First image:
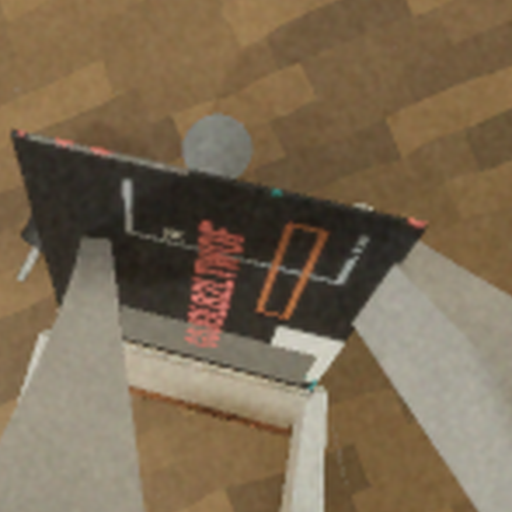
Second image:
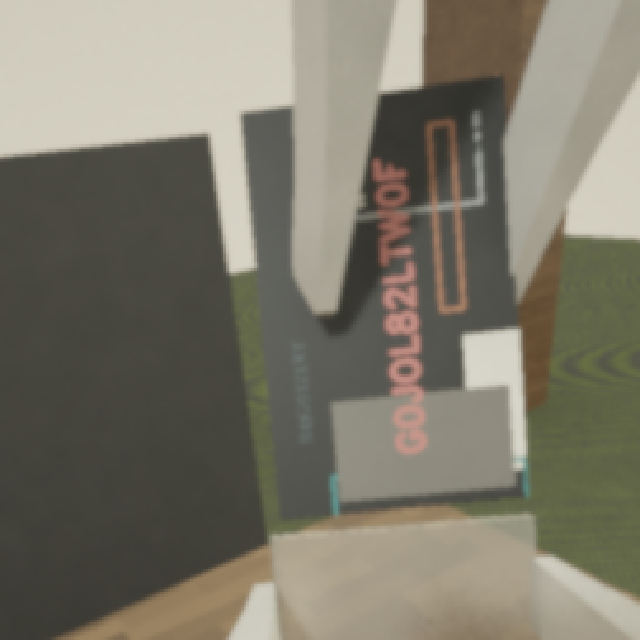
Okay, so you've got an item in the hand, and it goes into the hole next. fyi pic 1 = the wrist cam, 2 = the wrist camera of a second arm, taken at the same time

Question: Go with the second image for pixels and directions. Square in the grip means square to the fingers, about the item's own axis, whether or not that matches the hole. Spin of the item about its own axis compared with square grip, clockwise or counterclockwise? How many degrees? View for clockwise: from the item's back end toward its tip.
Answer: clockwise, 21 degrees

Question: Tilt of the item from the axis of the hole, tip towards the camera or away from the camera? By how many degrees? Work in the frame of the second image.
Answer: 0 degrees
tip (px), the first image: (184, 355)
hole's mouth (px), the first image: (181, 351)
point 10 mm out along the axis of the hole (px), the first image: (183, 338)
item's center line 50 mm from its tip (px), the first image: (196, 274)
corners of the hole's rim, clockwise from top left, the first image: (63, 315), (308, 379), (306, 389), (60, 324)
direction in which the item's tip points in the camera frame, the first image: [0.06, 0.43, 0.90]
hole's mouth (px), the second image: (398, 525)
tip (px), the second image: (402, 509)
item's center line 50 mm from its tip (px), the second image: (383, 274)
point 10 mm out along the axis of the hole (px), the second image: (395, 480)
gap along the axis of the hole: 4 mm
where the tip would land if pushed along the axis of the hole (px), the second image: (403, 525)
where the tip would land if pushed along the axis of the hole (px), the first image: (183, 359)
